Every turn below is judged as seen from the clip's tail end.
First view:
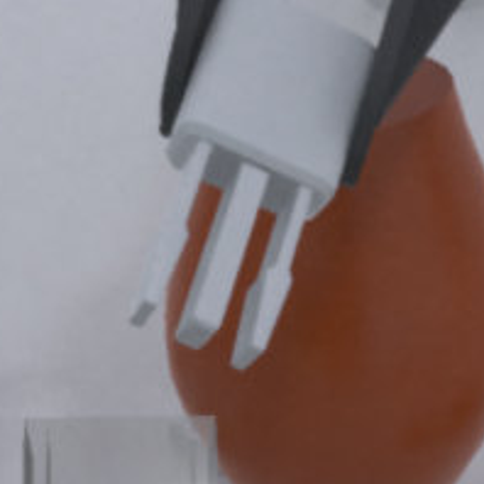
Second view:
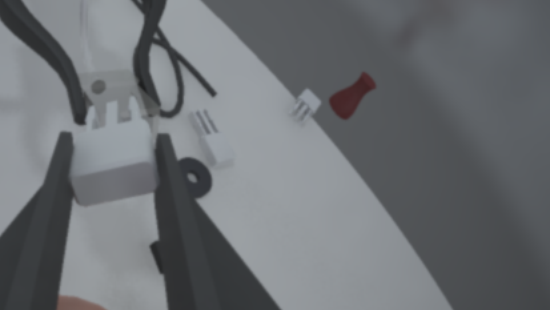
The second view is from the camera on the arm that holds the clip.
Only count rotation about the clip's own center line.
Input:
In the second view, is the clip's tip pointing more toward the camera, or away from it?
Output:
away

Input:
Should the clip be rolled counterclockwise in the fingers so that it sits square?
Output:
no

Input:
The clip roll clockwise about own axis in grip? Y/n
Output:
no
